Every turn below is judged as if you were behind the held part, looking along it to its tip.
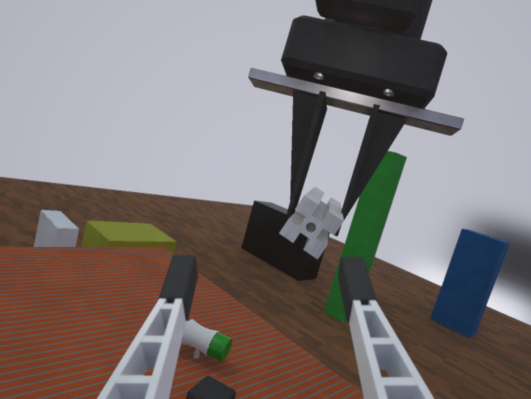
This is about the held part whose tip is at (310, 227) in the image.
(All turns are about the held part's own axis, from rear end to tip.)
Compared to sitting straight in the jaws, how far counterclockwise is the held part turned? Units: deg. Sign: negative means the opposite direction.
+17
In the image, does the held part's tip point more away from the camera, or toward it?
Toward
